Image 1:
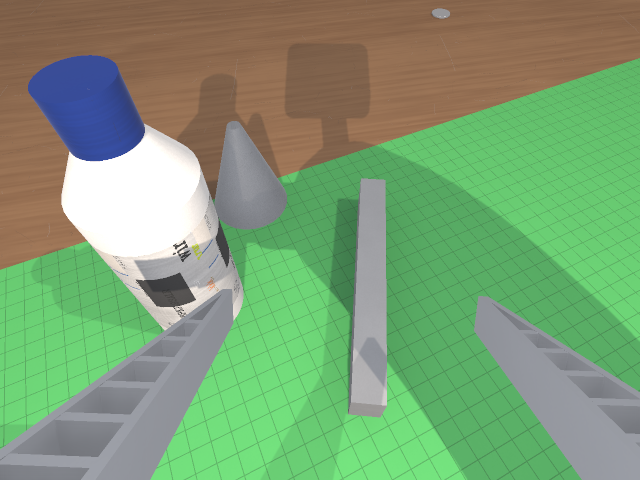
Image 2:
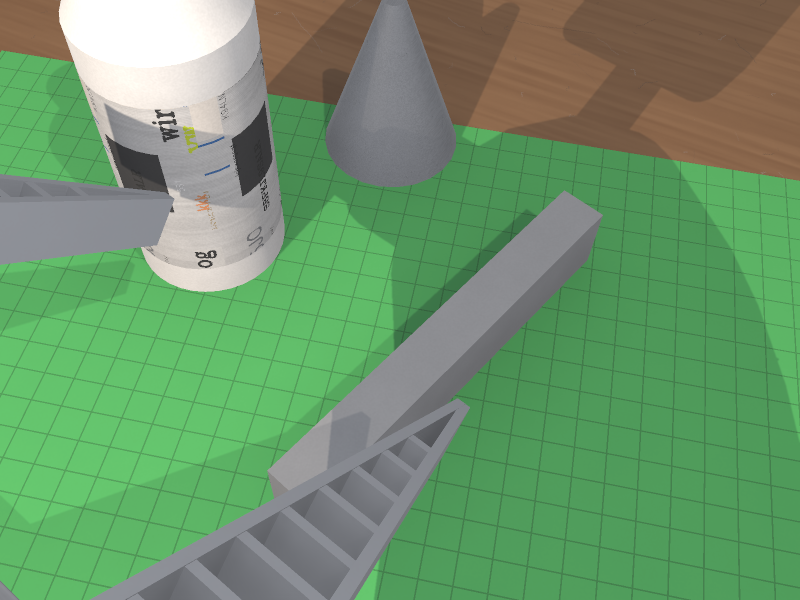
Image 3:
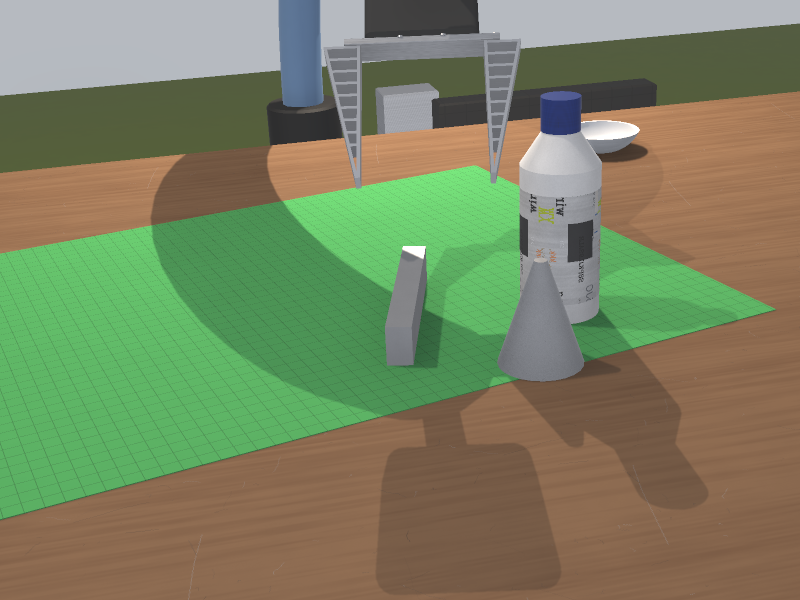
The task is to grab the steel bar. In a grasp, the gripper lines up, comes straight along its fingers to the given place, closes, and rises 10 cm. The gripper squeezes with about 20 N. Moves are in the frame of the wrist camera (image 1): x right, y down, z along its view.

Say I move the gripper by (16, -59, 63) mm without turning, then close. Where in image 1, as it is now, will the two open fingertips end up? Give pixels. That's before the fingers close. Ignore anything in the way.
(286, 184) and (459, 188)

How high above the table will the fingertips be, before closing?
71 mm

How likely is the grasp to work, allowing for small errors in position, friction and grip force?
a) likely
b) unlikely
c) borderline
b
